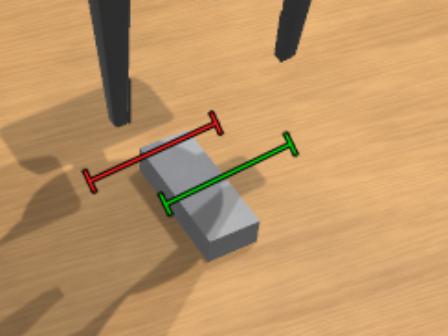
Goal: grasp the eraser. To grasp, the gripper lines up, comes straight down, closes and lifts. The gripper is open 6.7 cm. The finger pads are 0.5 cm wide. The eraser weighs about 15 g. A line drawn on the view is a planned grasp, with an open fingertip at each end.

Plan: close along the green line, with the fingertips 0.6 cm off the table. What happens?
It's held firmly, and lifts cleanly.
